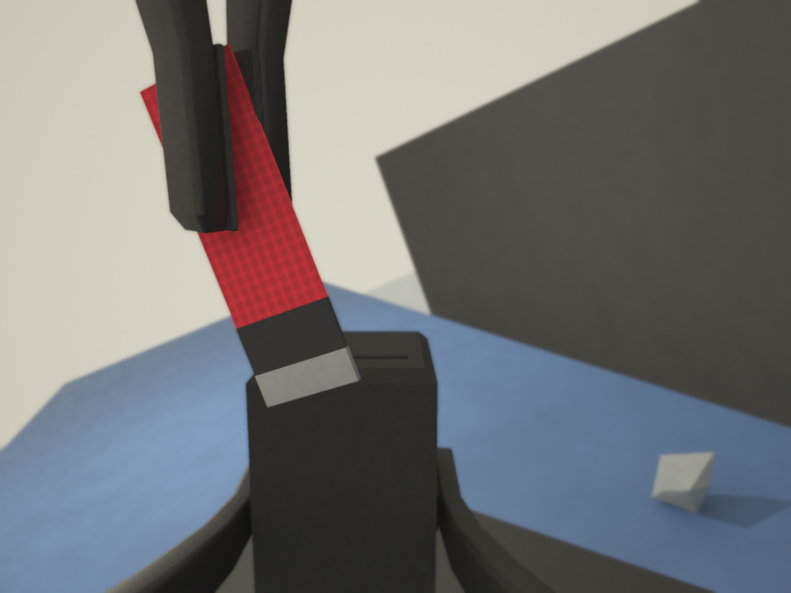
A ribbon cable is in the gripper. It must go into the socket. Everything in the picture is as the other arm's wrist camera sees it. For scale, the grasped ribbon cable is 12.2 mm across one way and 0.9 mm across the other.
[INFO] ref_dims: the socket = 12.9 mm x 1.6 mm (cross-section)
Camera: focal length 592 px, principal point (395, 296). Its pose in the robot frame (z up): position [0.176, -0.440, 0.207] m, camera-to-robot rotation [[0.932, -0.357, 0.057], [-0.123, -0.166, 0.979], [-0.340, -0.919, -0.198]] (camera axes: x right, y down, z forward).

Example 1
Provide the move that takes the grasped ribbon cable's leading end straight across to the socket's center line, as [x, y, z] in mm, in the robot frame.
[7.9, 25.9, -2.9]
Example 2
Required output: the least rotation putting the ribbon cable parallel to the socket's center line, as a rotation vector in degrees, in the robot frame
[5, 20, -2]
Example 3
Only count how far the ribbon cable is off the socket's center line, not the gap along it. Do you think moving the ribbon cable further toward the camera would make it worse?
Yes
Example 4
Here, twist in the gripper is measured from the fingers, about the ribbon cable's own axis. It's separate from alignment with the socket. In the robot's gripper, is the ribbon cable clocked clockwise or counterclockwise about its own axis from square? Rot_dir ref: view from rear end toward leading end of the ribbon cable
Counterclockwise
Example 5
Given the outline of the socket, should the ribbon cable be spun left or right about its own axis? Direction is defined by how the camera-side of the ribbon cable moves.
Right
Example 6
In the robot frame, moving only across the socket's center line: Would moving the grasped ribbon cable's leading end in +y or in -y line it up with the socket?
+y
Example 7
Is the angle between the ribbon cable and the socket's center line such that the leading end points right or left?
Right
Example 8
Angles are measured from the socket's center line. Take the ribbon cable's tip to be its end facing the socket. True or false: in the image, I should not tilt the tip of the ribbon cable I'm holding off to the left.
False
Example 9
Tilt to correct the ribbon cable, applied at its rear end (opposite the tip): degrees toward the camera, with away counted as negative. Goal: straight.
5°
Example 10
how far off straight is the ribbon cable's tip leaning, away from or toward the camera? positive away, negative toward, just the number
-5°
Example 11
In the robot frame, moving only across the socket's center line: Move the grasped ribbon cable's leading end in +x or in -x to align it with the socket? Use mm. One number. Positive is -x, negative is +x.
-7.9
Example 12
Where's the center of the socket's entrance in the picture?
(368, 357)
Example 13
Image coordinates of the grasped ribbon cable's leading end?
(313, 393)
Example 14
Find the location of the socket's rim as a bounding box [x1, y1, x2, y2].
[327, 355, 408, 358]
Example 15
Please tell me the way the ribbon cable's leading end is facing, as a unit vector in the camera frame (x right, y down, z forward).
[0.35, 0.93, 0.10]
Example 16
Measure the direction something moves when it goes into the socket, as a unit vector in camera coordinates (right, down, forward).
[0.00, 0.99, 0.17]
